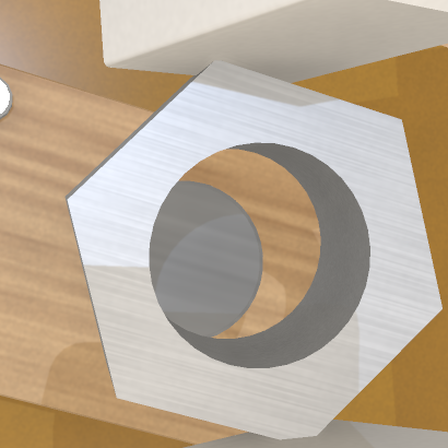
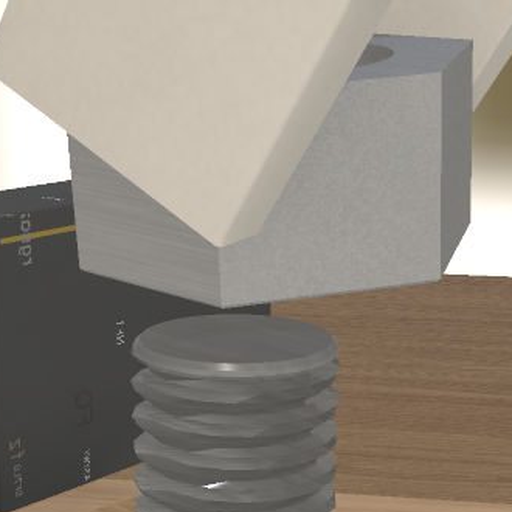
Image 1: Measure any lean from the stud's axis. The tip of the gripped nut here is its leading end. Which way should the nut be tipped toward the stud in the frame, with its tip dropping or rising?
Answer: dropping

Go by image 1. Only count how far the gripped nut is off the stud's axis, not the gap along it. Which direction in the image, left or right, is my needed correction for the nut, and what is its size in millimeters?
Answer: Left, 3.6 mm

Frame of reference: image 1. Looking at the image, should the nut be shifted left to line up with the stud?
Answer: Yes

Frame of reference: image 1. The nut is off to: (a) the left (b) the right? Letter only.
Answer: b

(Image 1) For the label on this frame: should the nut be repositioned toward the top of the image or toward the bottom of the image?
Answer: Bottom
